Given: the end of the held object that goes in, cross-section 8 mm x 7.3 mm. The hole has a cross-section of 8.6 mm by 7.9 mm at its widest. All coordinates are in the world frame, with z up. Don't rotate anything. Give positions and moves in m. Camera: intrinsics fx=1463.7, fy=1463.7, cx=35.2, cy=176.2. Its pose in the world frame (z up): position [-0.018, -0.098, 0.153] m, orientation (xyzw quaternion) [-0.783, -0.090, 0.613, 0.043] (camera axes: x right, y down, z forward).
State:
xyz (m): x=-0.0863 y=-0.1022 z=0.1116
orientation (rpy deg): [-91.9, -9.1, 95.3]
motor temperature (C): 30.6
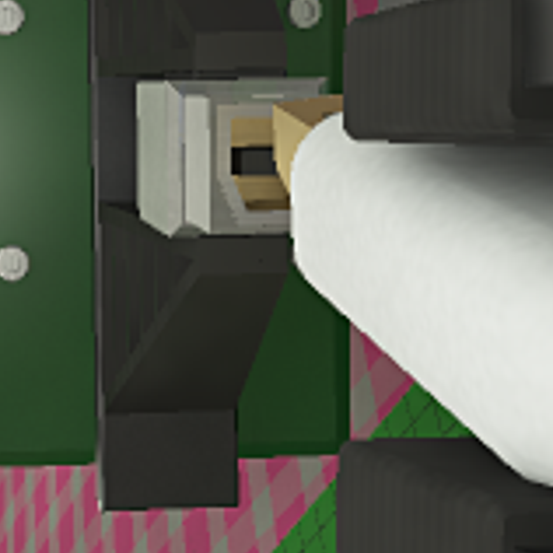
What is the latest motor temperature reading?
30.6 C
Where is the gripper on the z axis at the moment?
0.1116
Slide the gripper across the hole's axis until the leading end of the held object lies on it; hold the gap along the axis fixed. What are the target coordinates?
x=-0.0859 y=-0.1040 z=0.1091
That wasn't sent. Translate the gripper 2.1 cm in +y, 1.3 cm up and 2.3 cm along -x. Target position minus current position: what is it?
x=-0.0230 y=0.0210 z=0.0130
